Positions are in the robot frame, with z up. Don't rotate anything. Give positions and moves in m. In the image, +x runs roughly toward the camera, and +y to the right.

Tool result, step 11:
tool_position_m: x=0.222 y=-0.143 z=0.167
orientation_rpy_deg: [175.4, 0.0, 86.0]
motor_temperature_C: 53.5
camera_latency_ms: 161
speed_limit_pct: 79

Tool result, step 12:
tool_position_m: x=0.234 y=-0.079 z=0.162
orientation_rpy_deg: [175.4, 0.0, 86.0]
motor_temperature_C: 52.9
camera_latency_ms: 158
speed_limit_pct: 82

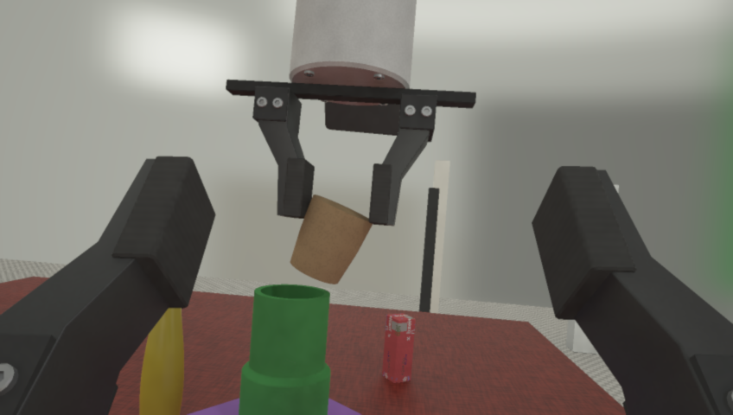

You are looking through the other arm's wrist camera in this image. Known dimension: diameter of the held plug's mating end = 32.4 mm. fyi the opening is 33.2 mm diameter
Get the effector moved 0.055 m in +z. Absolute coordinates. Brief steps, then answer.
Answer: Now at x=0.234 y=-0.079 z=0.162
Move by x=0.000 y=0.000 z=0.055
x: 0.234 + 0.000 = 0.234
y: -0.079 + 0.000 = -0.079
z: 0.162 + 0.055 = 0.217
Final answer: x=0.234 y=-0.079 z=0.217

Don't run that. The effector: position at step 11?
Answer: x=0.222 y=-0.143 z=0.167
